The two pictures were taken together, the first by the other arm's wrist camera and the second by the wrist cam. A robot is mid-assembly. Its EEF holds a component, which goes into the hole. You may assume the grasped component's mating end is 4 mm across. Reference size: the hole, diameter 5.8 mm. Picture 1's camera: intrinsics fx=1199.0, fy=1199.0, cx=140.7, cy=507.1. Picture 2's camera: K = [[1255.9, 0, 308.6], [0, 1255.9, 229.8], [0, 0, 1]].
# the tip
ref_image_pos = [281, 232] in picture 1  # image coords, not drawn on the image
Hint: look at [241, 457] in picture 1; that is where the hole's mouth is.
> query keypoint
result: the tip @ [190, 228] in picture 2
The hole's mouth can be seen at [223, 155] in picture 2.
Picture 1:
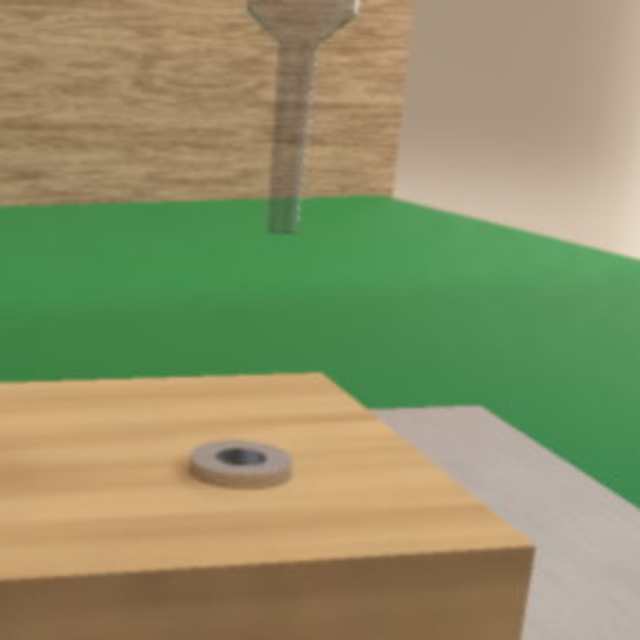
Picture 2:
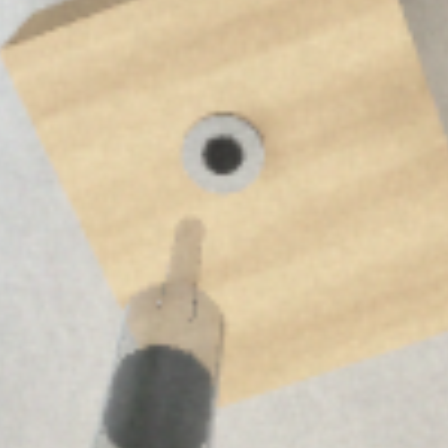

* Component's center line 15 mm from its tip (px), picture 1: [295, 81]
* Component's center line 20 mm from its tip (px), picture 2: [175, 318]
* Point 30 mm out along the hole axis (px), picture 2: [210, 237]
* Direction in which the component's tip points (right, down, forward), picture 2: [0.00, -0.48, 0.88]
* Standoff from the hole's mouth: 25 mm
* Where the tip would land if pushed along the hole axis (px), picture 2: [203, 161]
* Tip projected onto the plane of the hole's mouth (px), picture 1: [265, 456]
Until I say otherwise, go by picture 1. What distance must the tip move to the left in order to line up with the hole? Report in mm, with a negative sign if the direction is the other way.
3
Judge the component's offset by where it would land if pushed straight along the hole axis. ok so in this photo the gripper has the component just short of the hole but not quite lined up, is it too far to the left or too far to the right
too far to the right
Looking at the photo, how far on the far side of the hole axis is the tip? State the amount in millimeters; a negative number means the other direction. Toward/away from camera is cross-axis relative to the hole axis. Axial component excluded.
1
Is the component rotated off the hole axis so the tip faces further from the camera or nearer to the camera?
Nearer
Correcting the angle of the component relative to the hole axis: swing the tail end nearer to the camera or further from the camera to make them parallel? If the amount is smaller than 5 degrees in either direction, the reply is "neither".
Nearer
